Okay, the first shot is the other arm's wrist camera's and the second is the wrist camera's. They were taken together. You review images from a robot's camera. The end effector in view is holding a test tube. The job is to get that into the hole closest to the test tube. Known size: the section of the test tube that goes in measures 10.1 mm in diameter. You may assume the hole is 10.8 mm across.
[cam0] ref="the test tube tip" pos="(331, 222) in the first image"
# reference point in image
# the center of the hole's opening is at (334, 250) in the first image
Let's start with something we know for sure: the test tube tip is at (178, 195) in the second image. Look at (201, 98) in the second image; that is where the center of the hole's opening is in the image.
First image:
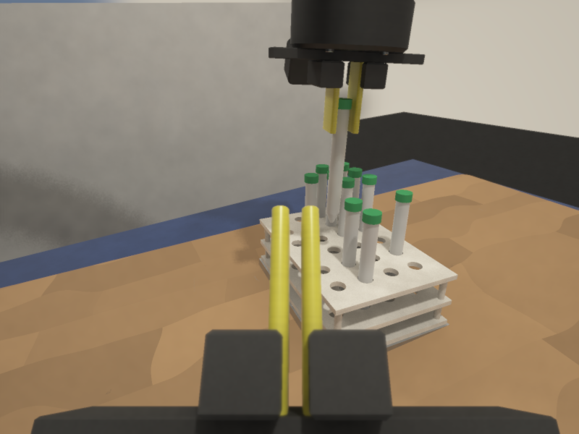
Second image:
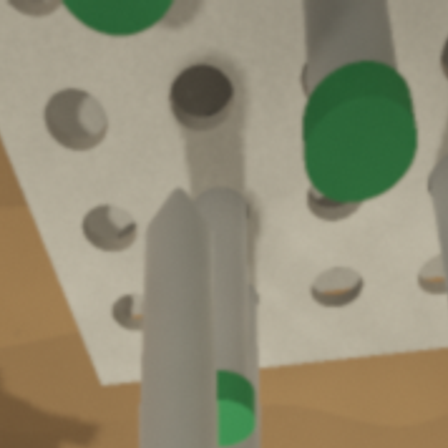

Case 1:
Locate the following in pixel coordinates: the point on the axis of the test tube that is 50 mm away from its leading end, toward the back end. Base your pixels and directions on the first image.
(337, 158)
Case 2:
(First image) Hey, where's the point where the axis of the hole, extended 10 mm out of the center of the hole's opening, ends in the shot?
(334, 239)
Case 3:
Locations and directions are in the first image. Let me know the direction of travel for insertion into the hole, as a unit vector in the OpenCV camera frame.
[-0.01, 0.92, 0.40]
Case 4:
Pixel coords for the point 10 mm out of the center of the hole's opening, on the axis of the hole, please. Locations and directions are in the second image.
(200, 138)
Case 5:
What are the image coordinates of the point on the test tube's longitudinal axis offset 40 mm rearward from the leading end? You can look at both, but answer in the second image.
(178, 410)
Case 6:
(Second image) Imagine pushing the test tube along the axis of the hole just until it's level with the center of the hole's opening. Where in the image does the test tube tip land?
(182, 94)
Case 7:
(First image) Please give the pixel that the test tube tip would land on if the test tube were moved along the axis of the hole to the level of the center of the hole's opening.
(330, 250)
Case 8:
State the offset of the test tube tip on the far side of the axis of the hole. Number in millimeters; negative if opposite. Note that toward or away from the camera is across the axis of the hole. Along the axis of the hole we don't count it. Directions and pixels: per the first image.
0
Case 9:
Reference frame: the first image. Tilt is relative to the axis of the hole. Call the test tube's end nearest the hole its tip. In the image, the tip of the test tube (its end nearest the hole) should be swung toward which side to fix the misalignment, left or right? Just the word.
right
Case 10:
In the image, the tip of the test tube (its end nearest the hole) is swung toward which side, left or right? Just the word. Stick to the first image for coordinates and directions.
left
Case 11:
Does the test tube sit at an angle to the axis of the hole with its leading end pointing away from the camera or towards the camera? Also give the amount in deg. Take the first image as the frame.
away, 1 degree
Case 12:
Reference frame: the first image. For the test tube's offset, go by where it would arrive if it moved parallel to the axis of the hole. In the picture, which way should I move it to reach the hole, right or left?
right
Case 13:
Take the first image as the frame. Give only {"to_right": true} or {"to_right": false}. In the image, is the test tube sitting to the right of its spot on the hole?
{"to_right": false}
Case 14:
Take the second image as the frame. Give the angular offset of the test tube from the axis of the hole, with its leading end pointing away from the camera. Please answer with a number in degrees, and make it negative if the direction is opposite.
-1
